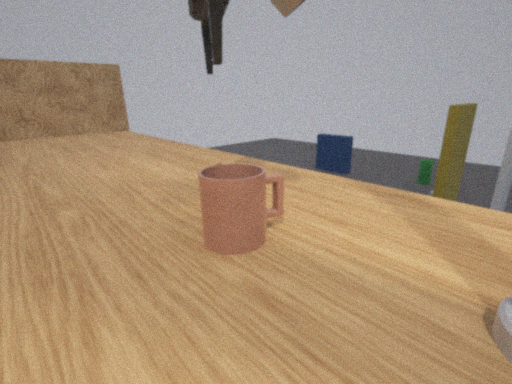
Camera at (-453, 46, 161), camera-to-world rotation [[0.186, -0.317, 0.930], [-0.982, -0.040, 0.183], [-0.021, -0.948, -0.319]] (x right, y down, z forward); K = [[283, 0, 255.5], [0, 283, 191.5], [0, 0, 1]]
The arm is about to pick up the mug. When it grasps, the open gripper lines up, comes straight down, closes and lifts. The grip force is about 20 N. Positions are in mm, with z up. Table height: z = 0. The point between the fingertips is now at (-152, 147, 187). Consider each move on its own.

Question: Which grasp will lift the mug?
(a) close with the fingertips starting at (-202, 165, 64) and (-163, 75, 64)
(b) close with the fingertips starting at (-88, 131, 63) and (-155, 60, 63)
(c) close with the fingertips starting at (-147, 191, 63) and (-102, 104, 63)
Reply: (b)

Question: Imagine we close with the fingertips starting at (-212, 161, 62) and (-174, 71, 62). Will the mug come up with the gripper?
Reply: No.

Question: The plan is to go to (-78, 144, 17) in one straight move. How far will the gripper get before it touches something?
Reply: About 168 mm

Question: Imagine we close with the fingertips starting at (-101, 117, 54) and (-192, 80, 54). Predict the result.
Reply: It's held firmly, and lifts cleanly.

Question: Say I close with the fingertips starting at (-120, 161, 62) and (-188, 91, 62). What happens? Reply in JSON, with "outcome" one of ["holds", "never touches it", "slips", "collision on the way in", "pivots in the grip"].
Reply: {"outcome": "holds"}

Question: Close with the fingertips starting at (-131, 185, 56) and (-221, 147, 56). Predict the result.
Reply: It slips out as the fingers close.

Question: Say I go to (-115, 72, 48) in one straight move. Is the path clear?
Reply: Yes.

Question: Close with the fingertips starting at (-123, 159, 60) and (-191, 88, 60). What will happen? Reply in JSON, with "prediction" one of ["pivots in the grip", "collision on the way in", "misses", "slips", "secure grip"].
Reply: {"prediction": "secure grip"}

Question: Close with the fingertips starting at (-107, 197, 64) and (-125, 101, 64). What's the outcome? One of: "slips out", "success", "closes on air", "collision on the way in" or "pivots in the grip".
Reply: collision on the way in

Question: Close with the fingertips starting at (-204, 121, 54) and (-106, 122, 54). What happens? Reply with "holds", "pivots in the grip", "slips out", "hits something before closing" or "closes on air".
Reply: holds

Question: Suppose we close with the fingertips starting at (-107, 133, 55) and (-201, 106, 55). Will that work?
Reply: Yes

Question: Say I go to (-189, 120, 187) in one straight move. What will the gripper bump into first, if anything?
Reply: Nothing
